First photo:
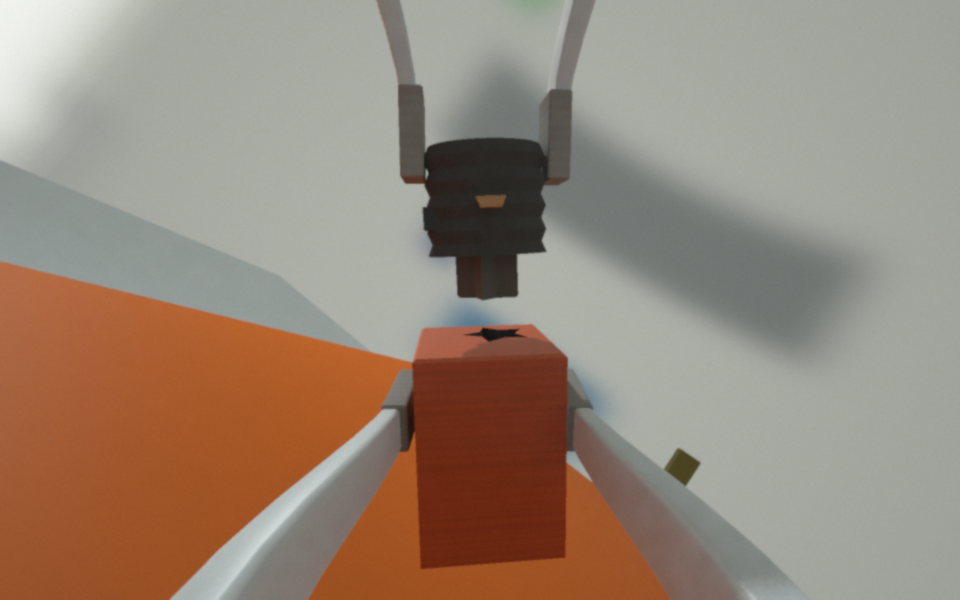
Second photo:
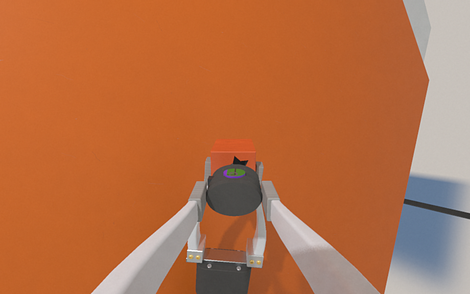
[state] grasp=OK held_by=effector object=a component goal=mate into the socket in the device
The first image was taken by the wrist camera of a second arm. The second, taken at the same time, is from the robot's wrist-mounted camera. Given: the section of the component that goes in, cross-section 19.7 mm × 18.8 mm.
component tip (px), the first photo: [489, 296]
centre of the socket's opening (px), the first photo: [496, 333]
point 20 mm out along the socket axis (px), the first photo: [495, 273]
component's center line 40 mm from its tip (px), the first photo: [484, 168]
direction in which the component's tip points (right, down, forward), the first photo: [0.04, 0.99, 0.14]
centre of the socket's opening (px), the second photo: [238, 167]
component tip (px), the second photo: [235, 173]
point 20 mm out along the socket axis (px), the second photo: [238, 175]
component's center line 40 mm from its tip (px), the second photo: [233, 195]
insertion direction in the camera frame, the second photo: [0.01, -0.23, 0.97]
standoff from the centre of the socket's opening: 13 mm
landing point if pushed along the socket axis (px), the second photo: [235, 168]
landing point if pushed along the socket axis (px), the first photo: [490, 334]
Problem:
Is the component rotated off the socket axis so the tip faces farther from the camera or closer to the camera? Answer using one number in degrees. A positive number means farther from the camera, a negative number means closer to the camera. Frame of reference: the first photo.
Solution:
0
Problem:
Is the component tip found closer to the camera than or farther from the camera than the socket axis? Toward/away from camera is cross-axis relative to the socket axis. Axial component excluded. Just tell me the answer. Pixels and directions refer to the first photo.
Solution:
closer
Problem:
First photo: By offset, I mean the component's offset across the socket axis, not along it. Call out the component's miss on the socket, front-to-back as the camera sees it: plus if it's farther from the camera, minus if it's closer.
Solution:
-2 mm
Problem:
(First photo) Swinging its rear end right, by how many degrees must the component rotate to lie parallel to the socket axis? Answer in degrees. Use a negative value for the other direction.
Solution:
1
